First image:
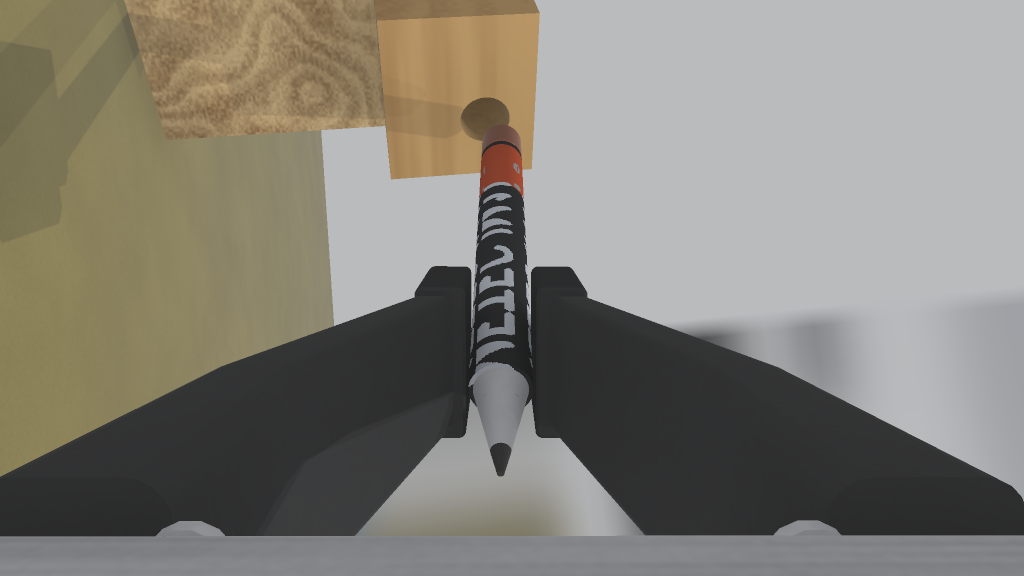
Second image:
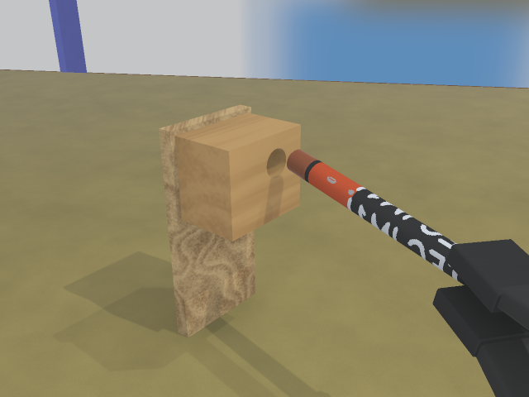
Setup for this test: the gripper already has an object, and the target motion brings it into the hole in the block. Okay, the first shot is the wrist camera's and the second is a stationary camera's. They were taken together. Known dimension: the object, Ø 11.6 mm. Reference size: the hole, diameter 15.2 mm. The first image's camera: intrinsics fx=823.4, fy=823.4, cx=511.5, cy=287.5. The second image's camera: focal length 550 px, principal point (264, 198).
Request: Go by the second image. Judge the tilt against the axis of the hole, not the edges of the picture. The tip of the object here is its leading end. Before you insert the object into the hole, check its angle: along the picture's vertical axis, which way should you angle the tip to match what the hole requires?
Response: Down
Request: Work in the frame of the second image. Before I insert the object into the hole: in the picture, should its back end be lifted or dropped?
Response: Lifted
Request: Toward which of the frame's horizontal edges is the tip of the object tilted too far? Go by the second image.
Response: Toward the top edge
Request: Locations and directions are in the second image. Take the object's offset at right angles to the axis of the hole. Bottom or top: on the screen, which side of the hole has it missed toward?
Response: top
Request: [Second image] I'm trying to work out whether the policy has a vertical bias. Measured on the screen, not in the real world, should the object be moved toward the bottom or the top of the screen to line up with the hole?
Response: Bottom
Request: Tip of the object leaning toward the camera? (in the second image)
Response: No
